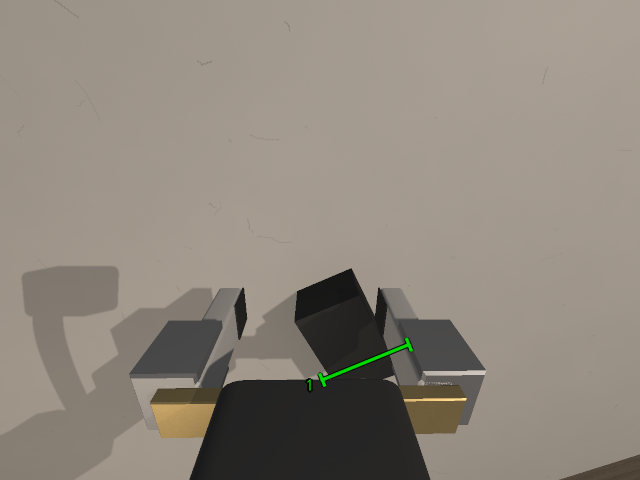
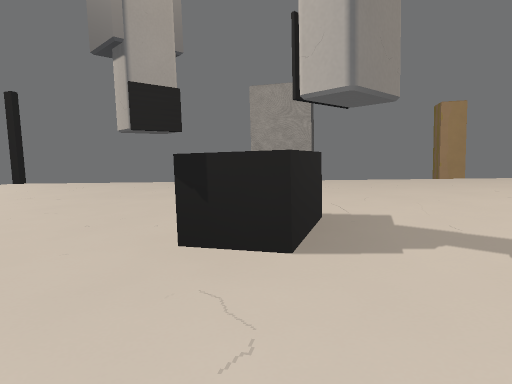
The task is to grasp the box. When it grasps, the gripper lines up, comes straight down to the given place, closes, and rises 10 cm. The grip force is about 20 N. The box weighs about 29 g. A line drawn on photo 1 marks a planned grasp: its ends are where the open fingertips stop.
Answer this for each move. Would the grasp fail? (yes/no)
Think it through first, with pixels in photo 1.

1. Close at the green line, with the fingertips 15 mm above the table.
Open fingertips: (322, 379) and (408, 344)
Way in: clear.
The fingers overlap it by 20 mm from their tips.
Width at the pads: 44 mm
Once gripped, the pads press on it head-on.
Weight: about 29 g
Center of mass: (346, 331), 34 mm horizontally from the middle of where it's gripped
The pads can hold that.
Answer: no
